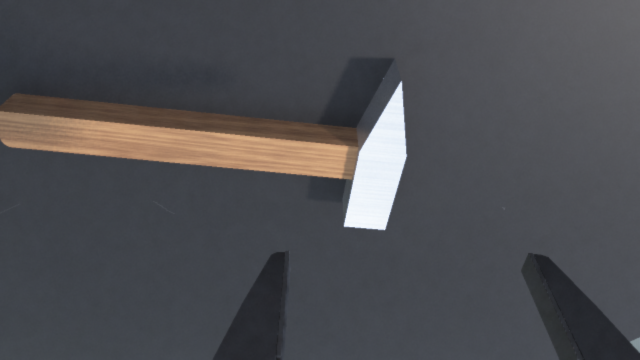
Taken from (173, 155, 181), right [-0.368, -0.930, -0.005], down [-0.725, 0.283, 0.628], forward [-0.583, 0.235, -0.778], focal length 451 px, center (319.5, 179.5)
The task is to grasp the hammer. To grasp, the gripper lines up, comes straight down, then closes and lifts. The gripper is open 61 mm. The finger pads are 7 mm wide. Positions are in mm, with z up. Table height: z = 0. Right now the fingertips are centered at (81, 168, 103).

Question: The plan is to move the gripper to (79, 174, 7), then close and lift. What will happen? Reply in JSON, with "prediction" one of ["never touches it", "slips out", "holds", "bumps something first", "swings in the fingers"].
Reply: {"prediction": "holds"}

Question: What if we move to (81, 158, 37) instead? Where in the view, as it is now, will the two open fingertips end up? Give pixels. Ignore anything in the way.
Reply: (324, 115) and (489, 116)

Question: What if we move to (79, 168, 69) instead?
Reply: (298, 182) and (488, 183)
